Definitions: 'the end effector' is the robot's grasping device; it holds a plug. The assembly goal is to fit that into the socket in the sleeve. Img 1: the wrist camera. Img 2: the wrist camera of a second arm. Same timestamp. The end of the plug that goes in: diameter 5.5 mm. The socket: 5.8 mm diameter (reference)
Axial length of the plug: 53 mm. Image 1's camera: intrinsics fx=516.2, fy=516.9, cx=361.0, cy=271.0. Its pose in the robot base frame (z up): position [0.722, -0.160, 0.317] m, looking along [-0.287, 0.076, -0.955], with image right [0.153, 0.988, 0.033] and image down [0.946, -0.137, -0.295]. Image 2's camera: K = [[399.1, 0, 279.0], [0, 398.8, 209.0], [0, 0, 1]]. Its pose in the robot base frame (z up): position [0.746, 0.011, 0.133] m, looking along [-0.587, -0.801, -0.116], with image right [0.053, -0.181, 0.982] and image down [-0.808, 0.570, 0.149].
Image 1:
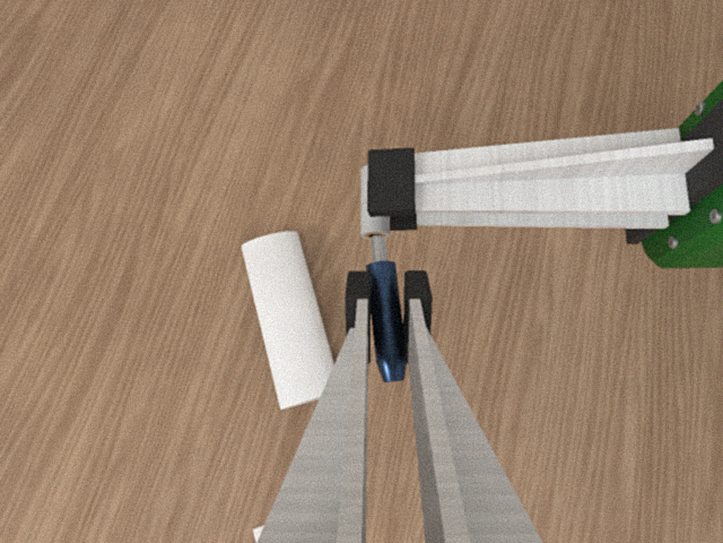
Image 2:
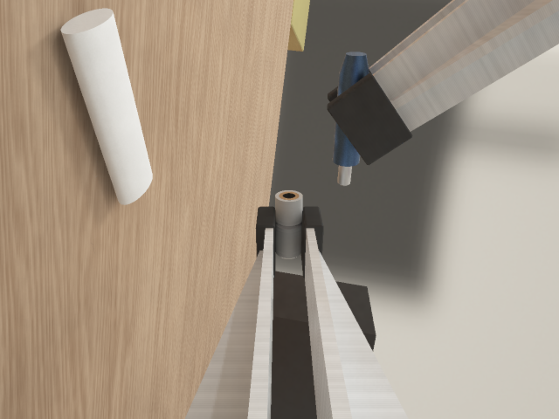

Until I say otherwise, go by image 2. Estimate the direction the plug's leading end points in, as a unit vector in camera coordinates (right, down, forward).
[0.00, 0.84, 0.54]

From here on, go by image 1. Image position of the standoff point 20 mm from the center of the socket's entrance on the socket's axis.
(375, 282)

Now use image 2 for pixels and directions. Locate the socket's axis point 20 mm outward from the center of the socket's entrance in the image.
(289, 152)

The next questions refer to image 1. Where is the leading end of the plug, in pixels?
(377, 236)

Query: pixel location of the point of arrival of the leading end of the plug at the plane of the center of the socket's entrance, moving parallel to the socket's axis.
(377, 217)

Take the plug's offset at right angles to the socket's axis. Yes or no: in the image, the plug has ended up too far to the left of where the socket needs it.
No

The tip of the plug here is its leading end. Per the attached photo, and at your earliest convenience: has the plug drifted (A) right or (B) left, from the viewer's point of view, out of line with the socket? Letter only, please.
A

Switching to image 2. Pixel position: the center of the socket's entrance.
(289, 195)

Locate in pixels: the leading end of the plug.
(343, 183)

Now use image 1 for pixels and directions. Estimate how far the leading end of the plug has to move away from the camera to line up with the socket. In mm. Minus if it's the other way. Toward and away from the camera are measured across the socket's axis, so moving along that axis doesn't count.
23.5

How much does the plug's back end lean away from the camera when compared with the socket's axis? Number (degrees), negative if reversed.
-1

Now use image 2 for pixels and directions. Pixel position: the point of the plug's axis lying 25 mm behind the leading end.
(348, 128)

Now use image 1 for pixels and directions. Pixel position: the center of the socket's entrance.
(375, 235)

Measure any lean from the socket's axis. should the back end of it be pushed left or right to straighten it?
left

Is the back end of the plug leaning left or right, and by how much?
Right, 6°

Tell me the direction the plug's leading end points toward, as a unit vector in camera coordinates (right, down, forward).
[-0.10, -0.97, 0.23]

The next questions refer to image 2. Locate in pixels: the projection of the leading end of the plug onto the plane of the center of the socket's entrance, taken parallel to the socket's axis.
(342, 199)

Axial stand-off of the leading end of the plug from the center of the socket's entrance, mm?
7.1 mm

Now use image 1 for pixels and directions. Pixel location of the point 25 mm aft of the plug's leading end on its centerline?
(384, 302)
